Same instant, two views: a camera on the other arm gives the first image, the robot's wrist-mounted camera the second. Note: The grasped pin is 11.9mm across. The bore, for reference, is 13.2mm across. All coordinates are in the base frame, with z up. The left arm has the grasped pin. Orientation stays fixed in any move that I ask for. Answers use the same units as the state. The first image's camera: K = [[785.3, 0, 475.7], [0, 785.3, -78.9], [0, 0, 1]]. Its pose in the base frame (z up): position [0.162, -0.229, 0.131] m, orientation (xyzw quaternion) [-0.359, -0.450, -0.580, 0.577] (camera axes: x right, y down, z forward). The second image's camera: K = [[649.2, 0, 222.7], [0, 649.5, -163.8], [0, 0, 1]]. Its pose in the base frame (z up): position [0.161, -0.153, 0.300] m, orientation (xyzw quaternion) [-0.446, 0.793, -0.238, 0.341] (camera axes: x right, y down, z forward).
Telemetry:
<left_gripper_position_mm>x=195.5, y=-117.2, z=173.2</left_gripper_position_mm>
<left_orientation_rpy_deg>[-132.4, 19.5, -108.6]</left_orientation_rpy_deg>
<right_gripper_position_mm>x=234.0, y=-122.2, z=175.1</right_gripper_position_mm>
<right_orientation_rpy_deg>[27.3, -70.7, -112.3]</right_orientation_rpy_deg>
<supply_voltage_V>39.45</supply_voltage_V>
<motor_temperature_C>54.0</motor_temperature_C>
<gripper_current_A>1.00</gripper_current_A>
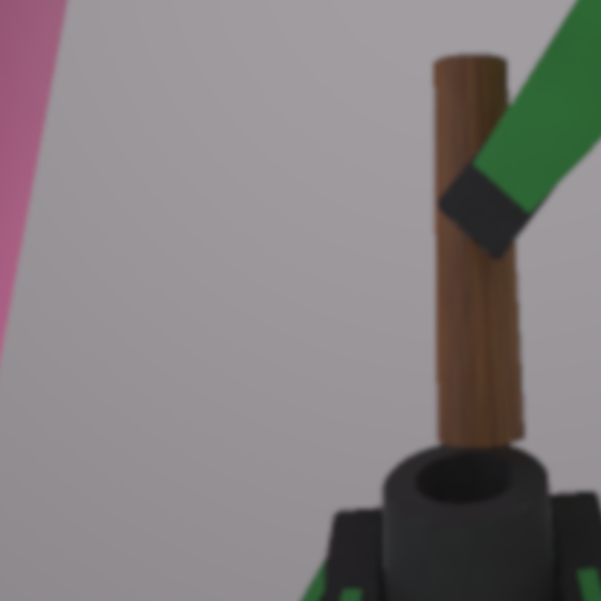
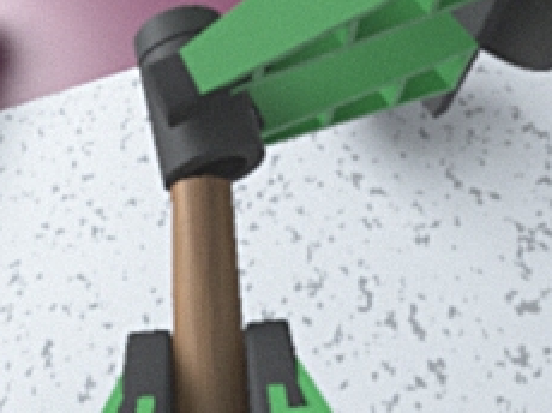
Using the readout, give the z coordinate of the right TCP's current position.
175.1 mm
